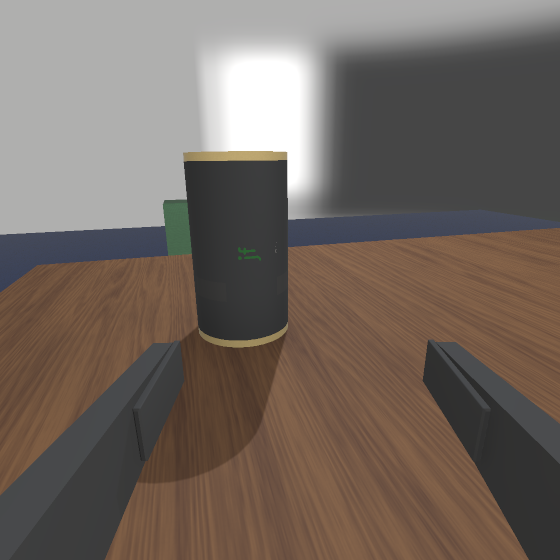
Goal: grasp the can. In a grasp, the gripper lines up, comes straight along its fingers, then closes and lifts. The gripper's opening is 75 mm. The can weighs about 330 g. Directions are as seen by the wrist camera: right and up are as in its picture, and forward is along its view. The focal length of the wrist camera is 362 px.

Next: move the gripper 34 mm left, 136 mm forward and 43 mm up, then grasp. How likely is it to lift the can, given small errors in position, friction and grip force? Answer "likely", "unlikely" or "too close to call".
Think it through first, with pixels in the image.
Open fingertips: (186, 254) and (295, 254)
Their height above the table: 56 mm
Way in: clear.
The fingers overlap it by 29 mm from their tips.
Width at the pads: 64 mm
Once gripped, the pads press on it about 5° from head-on.
Weight: about 330 g
Center of mass: (240, 245)
The pads can hold that.
Answer: likely
